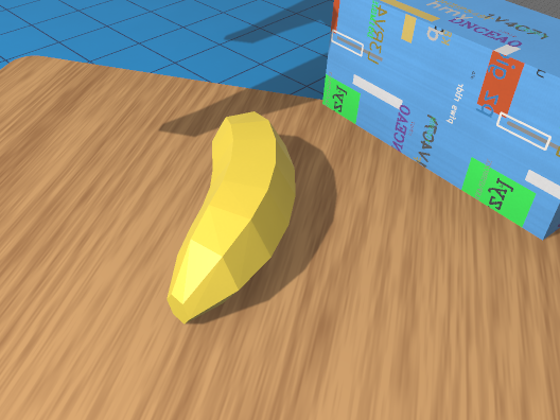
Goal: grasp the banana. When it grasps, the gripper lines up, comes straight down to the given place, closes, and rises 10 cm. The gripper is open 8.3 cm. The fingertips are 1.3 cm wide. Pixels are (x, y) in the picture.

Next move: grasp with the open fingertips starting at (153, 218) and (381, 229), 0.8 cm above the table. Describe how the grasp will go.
It's held firmly, and lifts cleanly.
